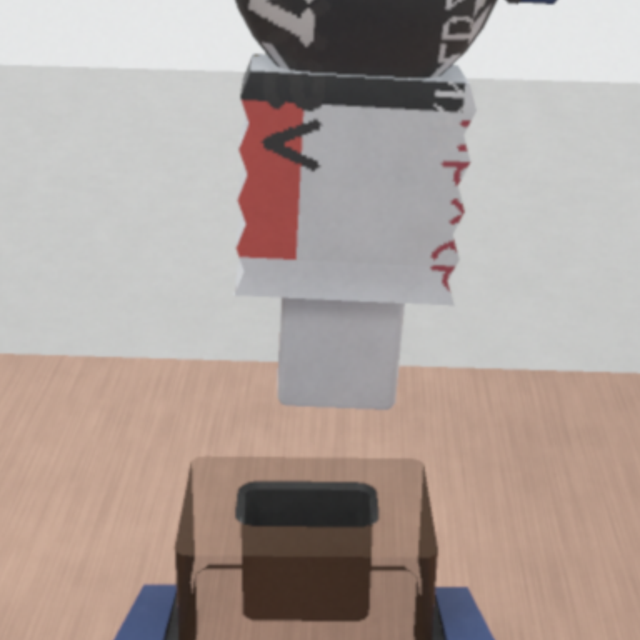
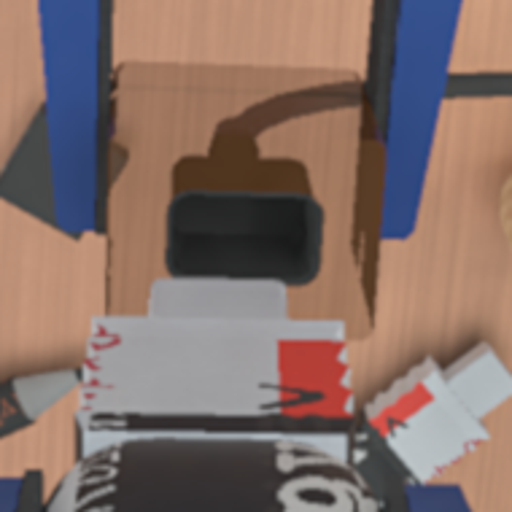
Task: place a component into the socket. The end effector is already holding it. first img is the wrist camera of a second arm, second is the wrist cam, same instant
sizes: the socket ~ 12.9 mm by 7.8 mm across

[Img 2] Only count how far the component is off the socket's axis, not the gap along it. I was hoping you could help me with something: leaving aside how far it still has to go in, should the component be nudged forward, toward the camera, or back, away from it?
forward

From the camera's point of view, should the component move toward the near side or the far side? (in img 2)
Toward the near side.

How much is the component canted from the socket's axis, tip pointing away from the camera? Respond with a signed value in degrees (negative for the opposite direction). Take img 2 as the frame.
+1

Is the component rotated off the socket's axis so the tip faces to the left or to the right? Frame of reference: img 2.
Right

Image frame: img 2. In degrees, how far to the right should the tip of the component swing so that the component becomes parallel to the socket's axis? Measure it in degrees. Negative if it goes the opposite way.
-2

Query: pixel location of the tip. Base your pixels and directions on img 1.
(335, 394)

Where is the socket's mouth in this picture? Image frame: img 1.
(307, 503)

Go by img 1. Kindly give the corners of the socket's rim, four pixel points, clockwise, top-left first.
(244, 483), (370, 484), (373, 524), (239, 523)

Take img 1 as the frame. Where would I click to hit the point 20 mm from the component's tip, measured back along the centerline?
(349, 193)

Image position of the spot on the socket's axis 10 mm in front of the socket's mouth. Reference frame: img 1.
(308, 412)

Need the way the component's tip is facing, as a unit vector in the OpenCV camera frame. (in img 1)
[-0.06, 0.89, 0.45]

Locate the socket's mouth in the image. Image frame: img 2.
(244, 239)

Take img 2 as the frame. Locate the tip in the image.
(218, 311)

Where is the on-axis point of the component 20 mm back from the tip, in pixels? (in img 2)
(216, 414)

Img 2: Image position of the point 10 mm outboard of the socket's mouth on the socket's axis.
(249, 282)

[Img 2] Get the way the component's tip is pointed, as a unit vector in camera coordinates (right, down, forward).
[-0.04, -0.35, 0.93]

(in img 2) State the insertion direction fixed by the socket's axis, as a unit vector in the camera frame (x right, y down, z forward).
[-0.08, -0.36, 0.93]

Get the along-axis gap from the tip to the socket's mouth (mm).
10.8

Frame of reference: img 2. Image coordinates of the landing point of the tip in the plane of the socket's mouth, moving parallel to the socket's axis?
(214, 264)

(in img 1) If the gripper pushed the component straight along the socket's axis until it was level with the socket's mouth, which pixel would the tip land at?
(333, 491)
